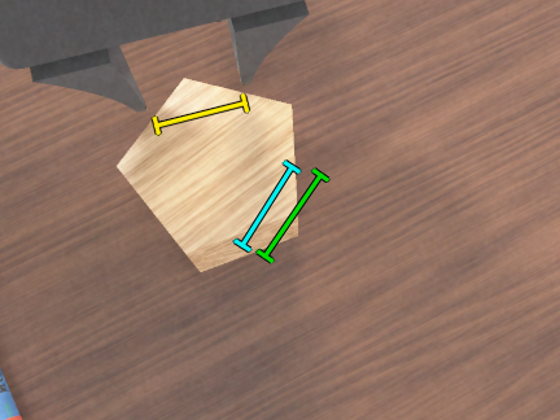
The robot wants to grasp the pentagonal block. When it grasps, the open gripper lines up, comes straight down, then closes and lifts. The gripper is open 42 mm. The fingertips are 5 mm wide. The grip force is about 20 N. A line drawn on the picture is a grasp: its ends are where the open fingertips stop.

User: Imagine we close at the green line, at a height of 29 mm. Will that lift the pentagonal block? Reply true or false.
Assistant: false
